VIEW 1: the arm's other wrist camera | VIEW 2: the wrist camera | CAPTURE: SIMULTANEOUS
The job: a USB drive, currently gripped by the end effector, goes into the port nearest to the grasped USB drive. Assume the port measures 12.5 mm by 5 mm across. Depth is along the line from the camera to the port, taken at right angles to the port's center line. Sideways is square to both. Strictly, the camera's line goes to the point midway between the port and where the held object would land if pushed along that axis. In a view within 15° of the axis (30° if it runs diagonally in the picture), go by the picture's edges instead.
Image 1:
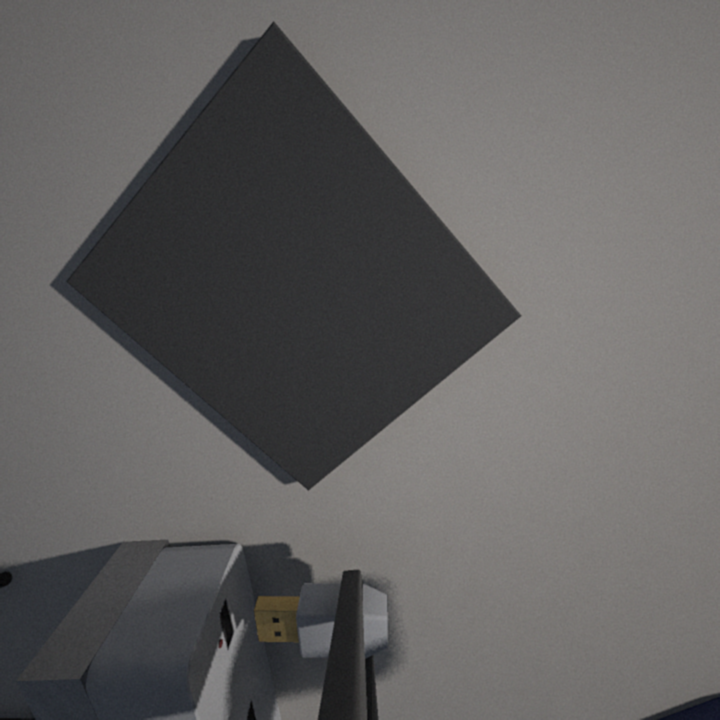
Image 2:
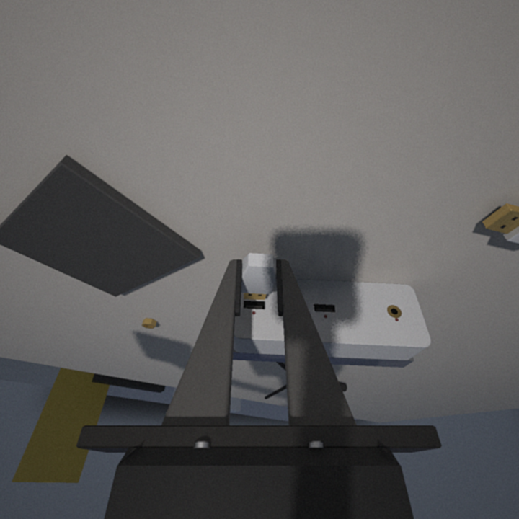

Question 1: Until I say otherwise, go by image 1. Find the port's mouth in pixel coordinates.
(226, 624)

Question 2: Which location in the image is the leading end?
(258, 618)

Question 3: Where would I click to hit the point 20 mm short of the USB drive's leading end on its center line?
(330, 619)

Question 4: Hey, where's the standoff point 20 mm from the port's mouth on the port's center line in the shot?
(298, 621)

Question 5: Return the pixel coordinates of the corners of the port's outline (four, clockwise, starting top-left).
(225, 598), (233, 631), (228, 649), (219, 615)

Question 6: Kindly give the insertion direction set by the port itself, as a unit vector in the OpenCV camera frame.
[-1.00, 0.07, 0.05]

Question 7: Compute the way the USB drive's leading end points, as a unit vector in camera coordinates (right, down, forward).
[-1.00, 0.02, 0.05]

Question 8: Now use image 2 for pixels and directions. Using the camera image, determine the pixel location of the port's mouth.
(254, 304)

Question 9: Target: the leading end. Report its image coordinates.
(254, 296)

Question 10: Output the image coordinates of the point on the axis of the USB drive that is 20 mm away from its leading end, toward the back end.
(257, 277)

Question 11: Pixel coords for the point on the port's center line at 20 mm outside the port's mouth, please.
(255, 287)

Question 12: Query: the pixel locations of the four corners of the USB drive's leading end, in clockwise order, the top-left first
(243, 292), (264, 293), (264, 300), (243, 299)

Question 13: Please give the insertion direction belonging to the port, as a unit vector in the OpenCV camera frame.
[-0.04, 0.60, 0.80]

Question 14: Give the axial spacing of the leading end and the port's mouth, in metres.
0.0086 m

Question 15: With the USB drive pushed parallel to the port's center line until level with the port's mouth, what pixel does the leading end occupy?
(253, 303)

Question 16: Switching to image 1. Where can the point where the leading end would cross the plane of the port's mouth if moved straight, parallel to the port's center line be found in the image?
(227, 620)

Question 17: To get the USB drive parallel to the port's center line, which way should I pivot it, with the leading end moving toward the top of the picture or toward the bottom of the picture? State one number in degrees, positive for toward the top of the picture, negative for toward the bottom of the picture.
-3

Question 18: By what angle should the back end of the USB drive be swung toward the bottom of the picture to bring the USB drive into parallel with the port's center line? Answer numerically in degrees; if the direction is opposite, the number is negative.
-3

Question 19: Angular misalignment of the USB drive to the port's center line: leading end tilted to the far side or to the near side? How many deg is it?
near side, 2°
